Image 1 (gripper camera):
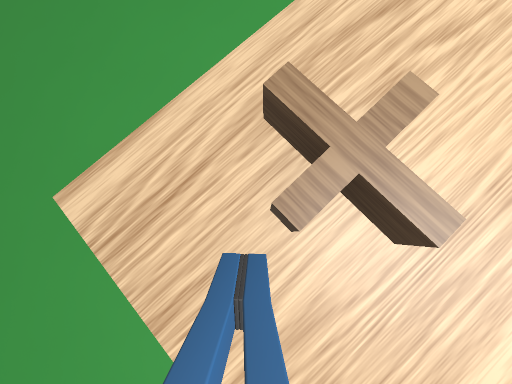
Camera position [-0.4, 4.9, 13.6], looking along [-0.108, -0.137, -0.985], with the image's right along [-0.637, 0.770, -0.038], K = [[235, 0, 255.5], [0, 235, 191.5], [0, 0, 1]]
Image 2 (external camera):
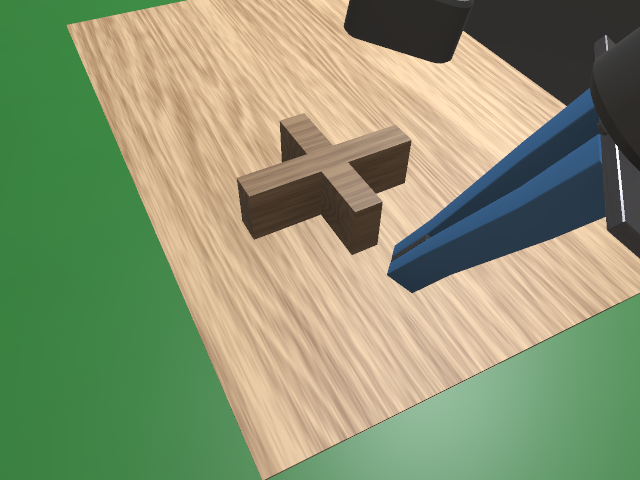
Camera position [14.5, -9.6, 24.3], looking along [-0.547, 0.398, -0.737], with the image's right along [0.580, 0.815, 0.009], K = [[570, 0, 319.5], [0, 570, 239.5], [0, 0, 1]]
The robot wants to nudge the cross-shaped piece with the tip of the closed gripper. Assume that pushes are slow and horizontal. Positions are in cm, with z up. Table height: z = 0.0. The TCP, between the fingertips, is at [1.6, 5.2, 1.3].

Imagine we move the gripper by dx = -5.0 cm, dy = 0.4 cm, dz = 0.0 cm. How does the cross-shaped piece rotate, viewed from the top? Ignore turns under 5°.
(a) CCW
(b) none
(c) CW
b

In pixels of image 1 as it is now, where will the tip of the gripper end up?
[312, 196]

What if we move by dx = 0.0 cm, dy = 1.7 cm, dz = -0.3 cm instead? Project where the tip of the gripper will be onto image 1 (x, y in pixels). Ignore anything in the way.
[270, 288]
